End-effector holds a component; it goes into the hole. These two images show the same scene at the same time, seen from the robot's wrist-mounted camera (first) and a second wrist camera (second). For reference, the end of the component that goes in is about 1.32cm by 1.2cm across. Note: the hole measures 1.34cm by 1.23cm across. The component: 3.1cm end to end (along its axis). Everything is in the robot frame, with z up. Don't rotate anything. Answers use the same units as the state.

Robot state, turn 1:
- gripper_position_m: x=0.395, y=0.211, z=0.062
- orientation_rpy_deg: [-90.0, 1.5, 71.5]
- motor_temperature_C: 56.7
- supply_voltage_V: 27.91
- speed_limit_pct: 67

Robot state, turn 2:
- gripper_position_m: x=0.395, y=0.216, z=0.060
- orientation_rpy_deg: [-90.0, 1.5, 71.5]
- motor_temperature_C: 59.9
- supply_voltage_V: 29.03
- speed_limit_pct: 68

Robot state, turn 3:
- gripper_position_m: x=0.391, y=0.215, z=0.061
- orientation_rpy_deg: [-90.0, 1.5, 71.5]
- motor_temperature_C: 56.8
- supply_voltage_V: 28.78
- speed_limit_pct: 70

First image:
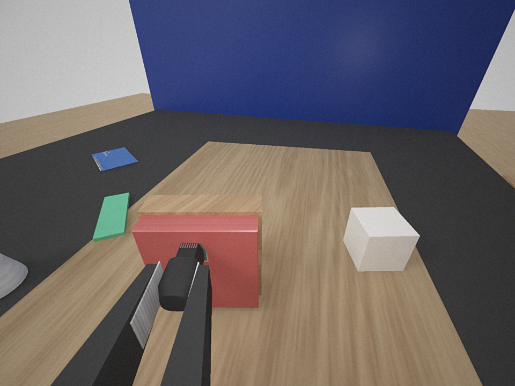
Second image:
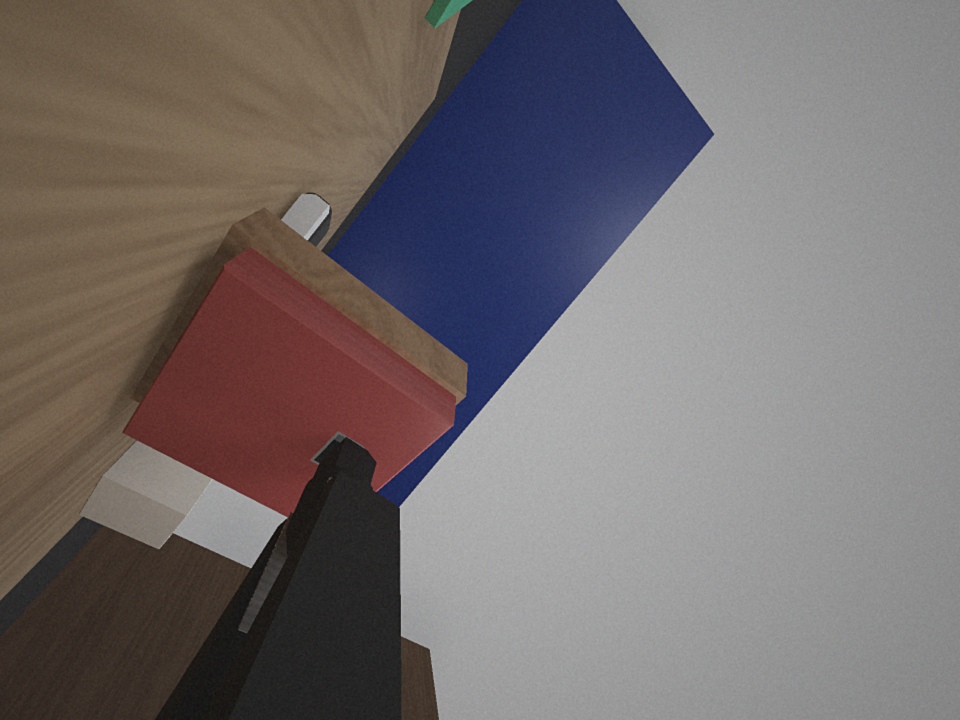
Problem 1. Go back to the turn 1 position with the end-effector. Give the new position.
x=0.395, y=0.211, z=0.062
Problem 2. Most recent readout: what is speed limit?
70%
